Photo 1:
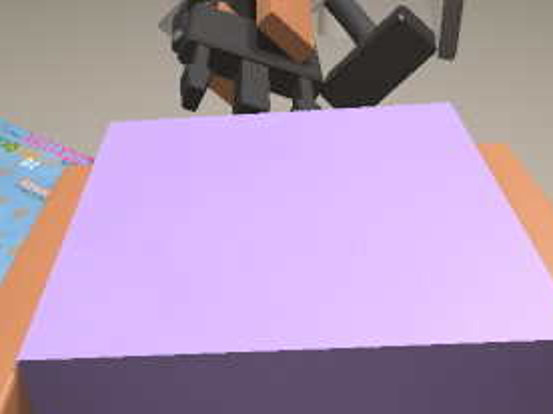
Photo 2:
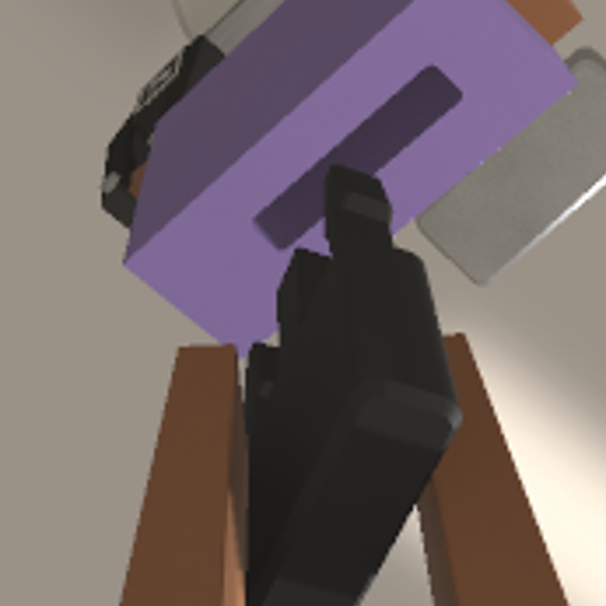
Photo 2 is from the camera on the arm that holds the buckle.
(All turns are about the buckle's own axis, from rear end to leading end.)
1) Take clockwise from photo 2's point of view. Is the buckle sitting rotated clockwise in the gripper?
Yes

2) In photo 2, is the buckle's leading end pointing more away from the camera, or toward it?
Away

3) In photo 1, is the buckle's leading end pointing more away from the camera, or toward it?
Toward
